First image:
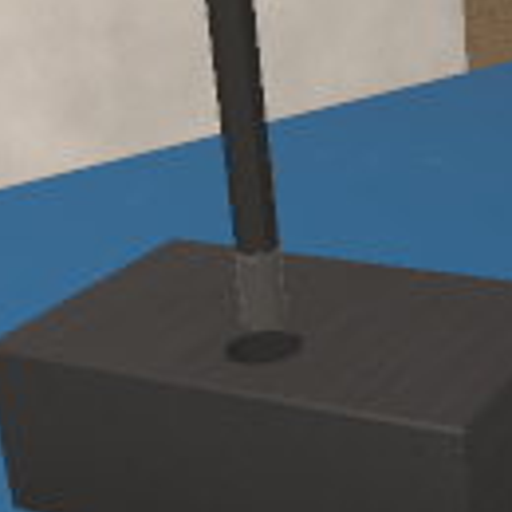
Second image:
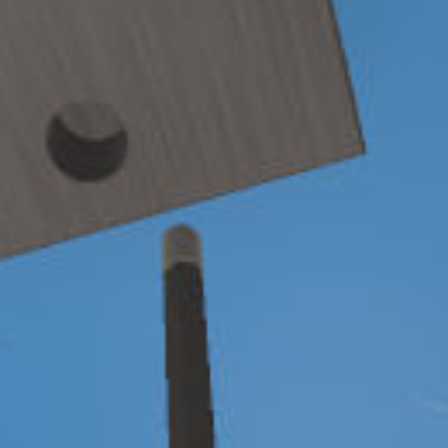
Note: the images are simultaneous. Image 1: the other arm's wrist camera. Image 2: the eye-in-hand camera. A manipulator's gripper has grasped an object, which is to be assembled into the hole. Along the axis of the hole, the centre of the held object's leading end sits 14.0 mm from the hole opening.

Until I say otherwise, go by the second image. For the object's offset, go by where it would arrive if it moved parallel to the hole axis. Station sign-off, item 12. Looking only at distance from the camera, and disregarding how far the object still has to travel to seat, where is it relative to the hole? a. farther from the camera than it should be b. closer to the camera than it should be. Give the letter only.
a
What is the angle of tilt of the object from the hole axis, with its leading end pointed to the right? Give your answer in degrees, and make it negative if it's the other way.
-2
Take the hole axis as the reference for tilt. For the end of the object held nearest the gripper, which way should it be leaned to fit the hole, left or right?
left
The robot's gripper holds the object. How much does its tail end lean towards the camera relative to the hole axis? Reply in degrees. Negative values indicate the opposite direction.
-1
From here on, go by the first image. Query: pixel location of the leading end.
x=265, y=324
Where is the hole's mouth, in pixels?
x=264, y=346
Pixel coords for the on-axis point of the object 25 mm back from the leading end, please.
x=250, y=188
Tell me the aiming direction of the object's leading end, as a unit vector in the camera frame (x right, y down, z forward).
[0.04, 0.91, 0.40]
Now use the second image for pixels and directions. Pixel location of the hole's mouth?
x=87, y=142
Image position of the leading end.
x=181, y=240
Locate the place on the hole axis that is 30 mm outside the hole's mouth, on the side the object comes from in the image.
x=76, y=210
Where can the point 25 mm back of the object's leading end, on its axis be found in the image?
x=184, y=307
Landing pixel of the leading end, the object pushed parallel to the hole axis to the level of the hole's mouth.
x=182, y=208
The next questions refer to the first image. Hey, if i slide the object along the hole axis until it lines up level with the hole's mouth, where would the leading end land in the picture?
x=274, y=397
